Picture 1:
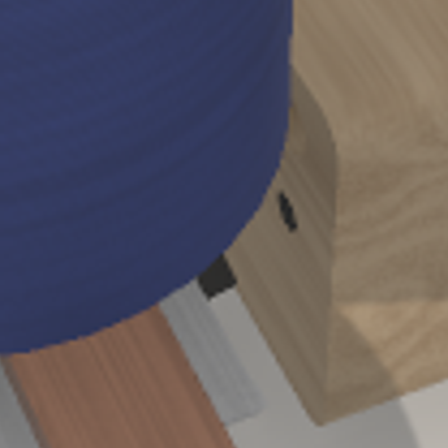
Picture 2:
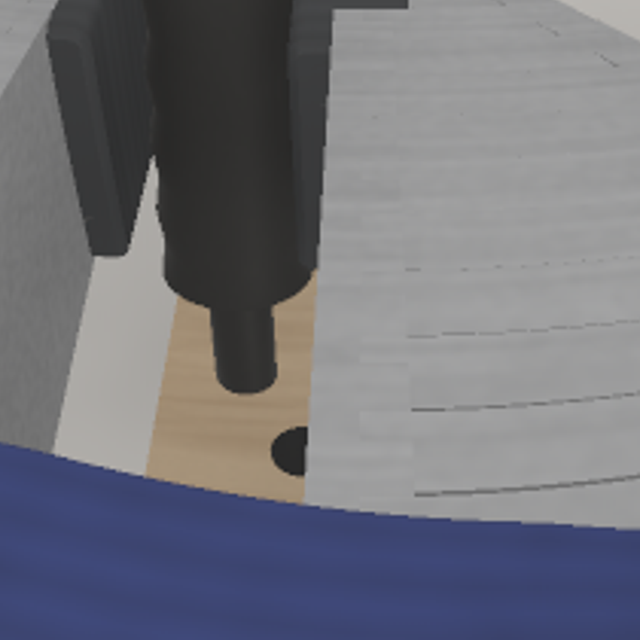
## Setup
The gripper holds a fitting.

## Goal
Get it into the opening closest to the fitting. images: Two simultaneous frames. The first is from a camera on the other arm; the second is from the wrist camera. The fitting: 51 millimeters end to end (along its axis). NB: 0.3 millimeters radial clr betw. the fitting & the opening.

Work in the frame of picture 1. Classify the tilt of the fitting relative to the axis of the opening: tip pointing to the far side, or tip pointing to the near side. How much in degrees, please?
Can't tell exactly from this view: probably between 26° to the near side and 2° to the far side. A closer look or another angle would help.
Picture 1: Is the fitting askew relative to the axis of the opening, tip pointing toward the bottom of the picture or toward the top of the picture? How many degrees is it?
Can't tell exactly from this view: somewhere between 19° up and 9° down. A closer look or another angle would help.
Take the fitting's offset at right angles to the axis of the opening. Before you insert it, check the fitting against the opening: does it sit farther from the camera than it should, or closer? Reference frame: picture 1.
Closer
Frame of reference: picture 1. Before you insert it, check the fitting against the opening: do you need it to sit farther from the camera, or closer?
Farther
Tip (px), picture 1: (229, 267)
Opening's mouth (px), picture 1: (287, 211)
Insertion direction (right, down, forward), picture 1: [0.93, -0.30, 0.22]
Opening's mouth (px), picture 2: (303, 451)
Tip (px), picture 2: (246, 376)
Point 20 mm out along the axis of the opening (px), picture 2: (292, 310)
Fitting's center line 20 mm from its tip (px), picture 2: (230, 160)
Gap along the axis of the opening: 9.1 mm
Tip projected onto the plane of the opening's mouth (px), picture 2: (255, 435)
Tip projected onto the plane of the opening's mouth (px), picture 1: (300, 242)
